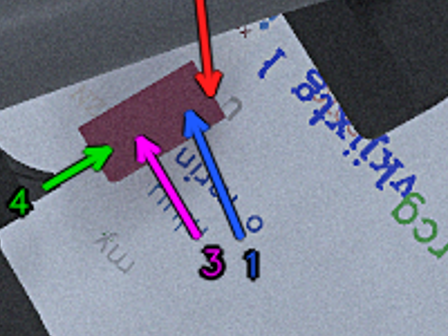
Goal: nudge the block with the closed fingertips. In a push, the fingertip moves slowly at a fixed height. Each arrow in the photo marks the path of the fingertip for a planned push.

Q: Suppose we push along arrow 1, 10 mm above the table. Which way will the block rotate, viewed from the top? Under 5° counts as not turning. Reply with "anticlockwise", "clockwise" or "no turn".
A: anticlockwise
